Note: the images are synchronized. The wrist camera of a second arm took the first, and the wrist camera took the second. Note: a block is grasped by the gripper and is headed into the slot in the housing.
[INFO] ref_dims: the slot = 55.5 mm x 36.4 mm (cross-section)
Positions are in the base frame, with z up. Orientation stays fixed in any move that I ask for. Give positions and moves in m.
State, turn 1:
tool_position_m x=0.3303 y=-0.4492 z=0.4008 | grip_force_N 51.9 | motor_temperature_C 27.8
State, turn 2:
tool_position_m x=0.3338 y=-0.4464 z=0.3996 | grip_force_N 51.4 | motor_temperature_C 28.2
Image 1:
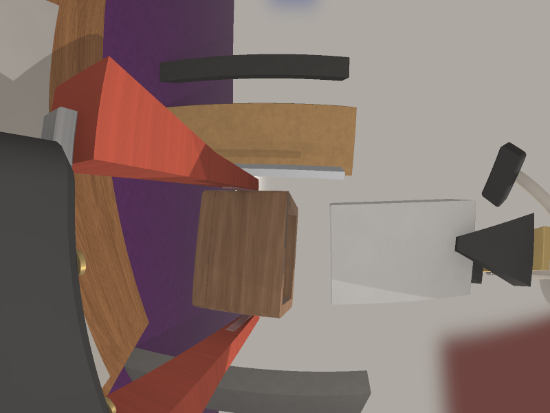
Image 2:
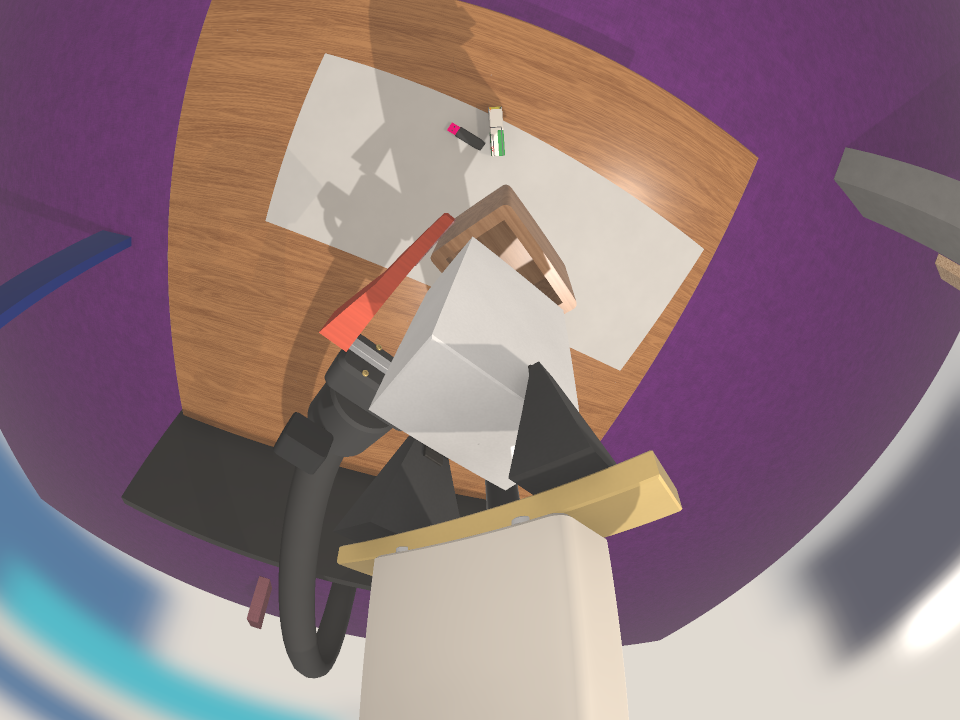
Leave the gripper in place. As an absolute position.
x=0.3338 y=-0.4464 z=0.3996

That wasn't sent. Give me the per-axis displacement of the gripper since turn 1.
x=0.0035 y=0.0028 z=-0.0012
